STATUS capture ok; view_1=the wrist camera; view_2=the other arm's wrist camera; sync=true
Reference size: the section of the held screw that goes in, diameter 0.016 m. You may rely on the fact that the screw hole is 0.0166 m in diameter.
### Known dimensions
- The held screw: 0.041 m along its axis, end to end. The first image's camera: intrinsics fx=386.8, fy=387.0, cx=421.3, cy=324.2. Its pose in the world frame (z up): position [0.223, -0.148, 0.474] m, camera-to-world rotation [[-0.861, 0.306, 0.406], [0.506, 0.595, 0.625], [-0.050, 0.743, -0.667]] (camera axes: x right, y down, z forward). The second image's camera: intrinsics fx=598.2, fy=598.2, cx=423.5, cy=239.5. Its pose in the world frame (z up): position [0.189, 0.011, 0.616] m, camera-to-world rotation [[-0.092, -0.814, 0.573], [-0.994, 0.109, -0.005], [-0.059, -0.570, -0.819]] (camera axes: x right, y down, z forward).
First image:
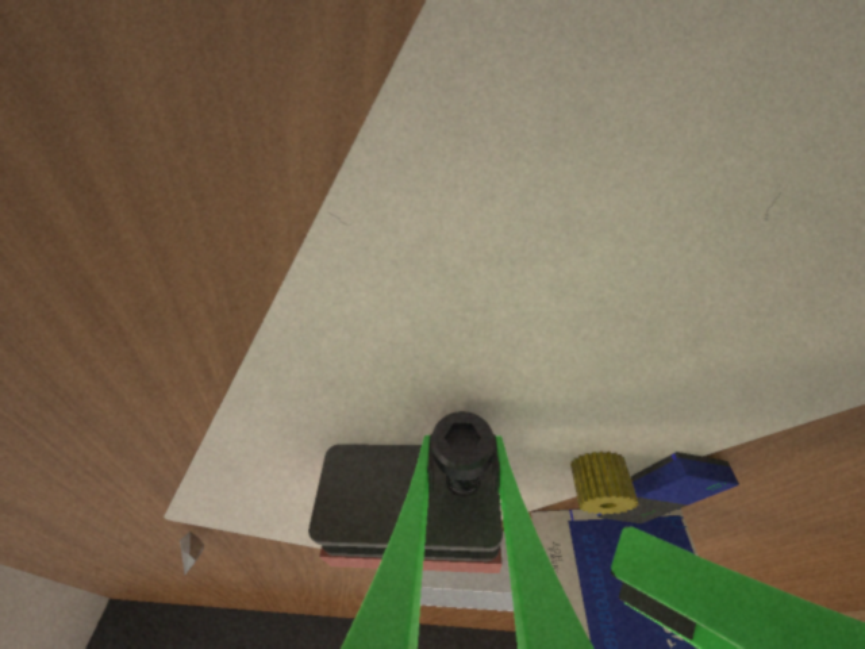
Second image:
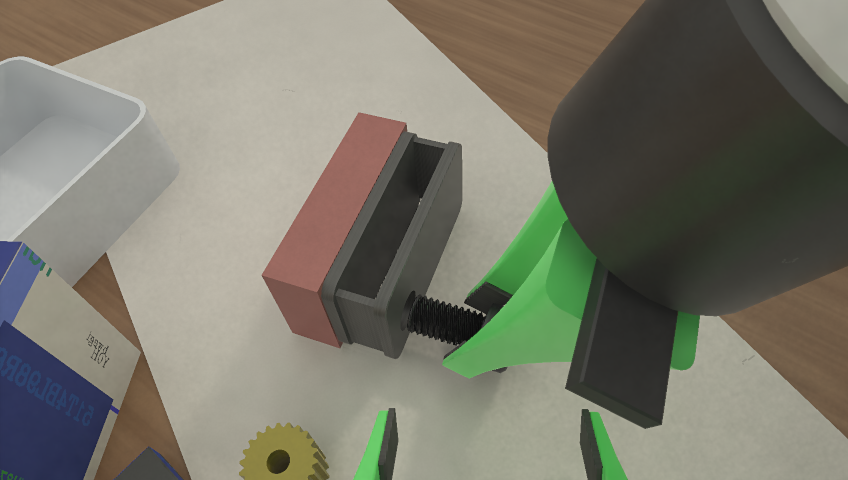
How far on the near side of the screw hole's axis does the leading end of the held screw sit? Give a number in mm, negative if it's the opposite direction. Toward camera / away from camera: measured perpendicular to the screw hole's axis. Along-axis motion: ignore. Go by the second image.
-0.1

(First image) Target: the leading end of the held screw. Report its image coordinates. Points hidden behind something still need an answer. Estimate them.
(463, 476)

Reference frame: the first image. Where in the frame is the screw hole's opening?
(463, 479)

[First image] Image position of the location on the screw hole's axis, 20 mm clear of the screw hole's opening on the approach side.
(462, 461)

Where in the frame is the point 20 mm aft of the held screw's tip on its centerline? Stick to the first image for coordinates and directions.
(463, 459)

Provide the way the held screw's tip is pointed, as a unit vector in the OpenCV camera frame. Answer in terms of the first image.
[0.09, 0.67, 0.74]

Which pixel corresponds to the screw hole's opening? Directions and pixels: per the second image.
(408, 310)

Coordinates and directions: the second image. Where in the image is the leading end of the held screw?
(413, 312)

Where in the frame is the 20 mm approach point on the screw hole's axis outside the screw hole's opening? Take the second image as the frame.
(456, 324)

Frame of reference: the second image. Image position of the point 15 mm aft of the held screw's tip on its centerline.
(449, 323)

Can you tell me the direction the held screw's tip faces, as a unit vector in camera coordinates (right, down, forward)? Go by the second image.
[-0.94, -0.25, 0.24]

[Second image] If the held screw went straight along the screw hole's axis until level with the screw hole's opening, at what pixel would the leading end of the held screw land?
(408, 311)

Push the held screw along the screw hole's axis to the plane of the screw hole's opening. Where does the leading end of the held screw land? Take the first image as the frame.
(463, 478)
